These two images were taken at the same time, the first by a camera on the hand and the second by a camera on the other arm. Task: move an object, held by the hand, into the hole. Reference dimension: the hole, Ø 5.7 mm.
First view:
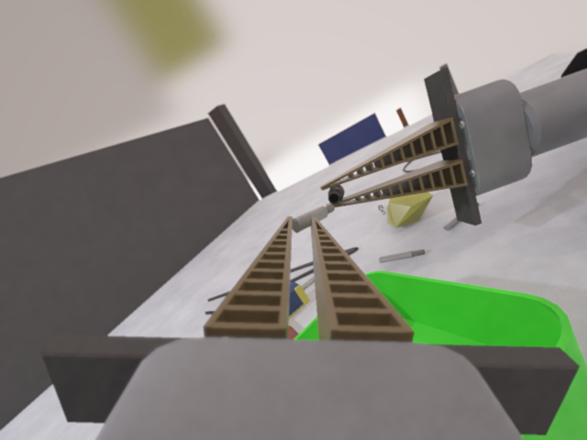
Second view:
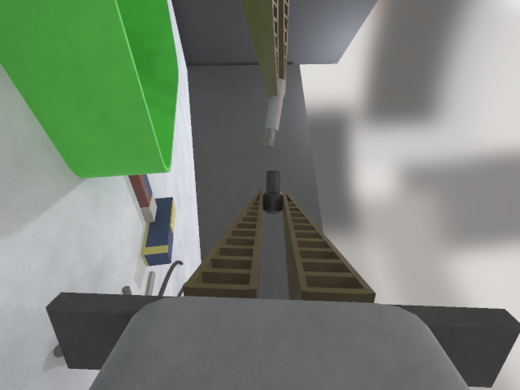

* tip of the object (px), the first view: [331, 208]
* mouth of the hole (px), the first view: [334, 198]
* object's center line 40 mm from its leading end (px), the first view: [298, 224]
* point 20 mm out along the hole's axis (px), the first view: [330, 205]
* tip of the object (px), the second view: [268, 147]
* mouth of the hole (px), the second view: [273, 170]
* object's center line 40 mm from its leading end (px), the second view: [278, 86]
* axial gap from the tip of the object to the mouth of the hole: 13.2 mm
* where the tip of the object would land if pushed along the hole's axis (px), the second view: [268, 170]
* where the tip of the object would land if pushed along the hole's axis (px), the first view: [333, 203]
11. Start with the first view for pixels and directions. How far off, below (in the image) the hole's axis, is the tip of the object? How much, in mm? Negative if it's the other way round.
3.4
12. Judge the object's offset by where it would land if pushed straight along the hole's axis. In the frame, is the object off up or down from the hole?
down
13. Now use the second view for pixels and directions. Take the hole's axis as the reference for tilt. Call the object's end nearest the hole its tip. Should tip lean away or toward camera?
away
